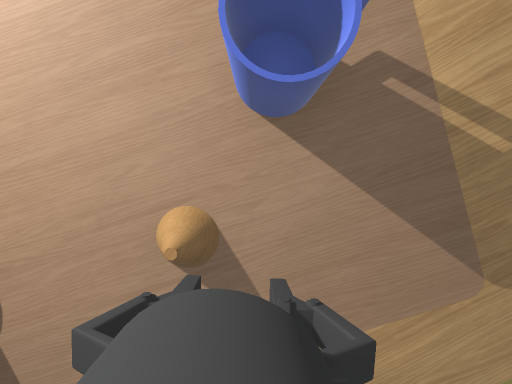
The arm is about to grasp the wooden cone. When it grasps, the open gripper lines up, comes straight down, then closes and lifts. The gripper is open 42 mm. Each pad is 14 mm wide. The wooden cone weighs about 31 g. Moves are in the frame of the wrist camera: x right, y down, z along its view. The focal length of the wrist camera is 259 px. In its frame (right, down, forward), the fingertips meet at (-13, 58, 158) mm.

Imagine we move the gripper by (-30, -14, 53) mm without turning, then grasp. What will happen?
A finger hits the wooden cone on the way in.

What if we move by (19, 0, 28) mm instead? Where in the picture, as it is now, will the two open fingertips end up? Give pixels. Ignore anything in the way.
(235, 272) and (293, 274)

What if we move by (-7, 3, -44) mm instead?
(164, 328) and (259, 332)

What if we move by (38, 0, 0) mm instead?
(263, 286) and (331, 289)

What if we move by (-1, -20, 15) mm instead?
(203, 248) and (266, 251)
